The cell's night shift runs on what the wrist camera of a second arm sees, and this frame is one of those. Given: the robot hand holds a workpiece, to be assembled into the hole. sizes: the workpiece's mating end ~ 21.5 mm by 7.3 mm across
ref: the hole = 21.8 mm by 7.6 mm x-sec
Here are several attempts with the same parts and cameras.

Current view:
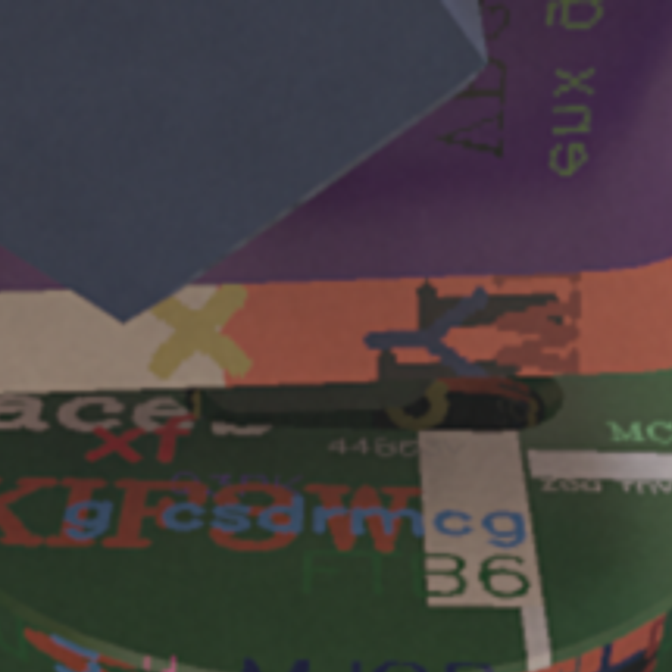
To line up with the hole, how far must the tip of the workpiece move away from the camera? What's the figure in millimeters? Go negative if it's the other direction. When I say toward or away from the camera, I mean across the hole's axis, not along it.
1.6

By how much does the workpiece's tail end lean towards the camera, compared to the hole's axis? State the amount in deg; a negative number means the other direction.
4

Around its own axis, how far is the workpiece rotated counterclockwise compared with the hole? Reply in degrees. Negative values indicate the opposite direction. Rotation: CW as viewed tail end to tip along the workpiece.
0

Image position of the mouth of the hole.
(366, 388)

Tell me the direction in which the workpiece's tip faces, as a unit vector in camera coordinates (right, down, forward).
[0.03, 0.70, 0.71]

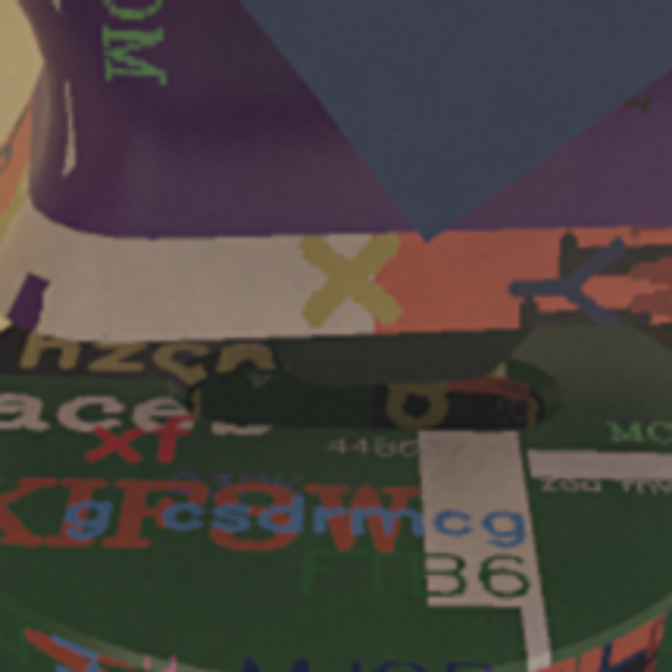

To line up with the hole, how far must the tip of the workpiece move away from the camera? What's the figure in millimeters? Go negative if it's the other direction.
-1.8

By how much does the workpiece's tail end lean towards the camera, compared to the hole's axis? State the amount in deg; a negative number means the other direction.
0

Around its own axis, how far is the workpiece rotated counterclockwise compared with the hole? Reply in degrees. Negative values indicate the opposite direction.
8

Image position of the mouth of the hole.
(366, 388)

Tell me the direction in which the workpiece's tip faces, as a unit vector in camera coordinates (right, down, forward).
[-0.04, 0.74, 0.67]
